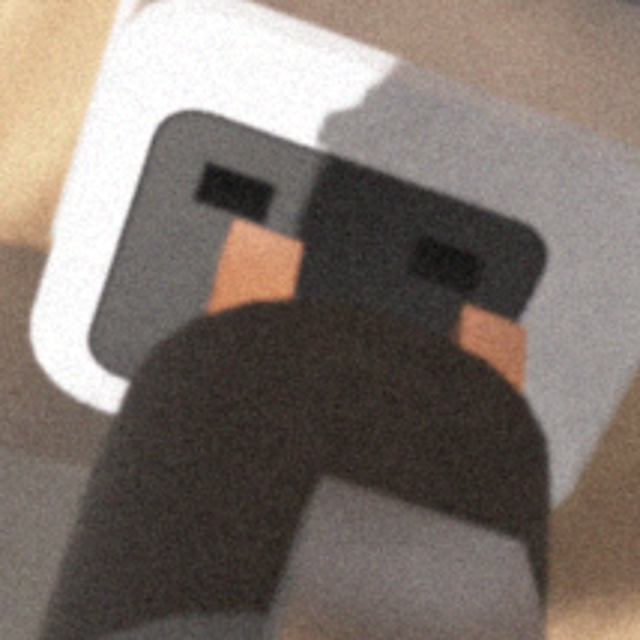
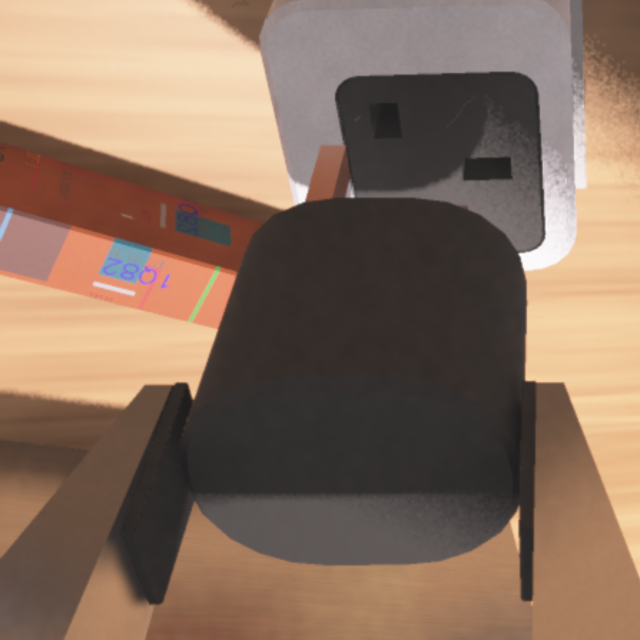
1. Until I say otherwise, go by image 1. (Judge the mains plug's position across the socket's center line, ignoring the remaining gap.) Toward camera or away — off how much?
6 mm toward the camera.
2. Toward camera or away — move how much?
6 mm away from the camera.
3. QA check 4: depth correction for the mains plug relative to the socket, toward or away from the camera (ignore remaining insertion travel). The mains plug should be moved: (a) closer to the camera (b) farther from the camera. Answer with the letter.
b
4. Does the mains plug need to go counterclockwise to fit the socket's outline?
Yes
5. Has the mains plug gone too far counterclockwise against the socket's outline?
No
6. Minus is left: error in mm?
4 mm
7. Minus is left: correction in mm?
-4 mm
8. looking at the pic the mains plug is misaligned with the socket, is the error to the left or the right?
to the right
